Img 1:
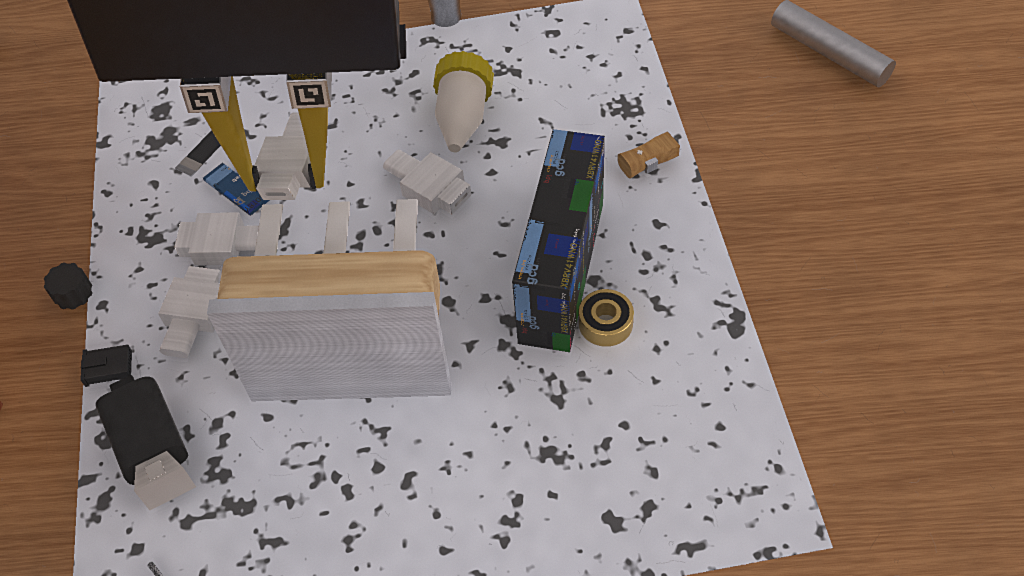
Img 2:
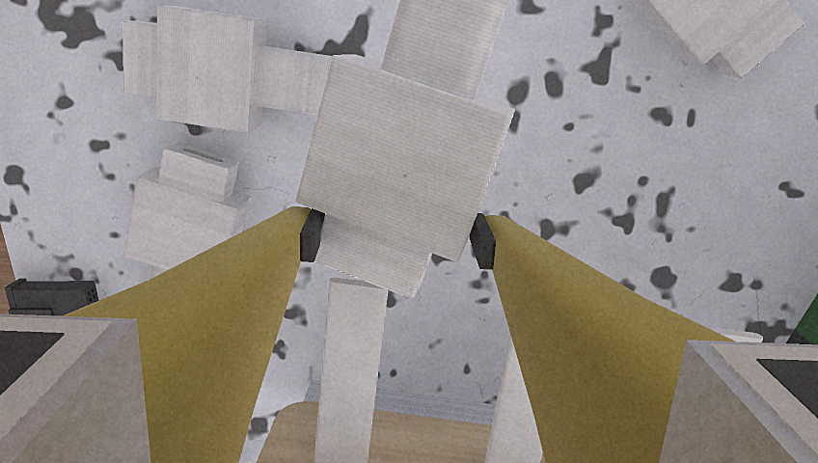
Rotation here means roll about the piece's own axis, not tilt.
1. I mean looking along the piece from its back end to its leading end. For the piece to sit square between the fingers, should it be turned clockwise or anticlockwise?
anticlockwise
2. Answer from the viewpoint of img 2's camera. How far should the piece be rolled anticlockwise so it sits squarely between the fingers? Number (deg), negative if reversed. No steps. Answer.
13.4
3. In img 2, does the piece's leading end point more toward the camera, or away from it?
away
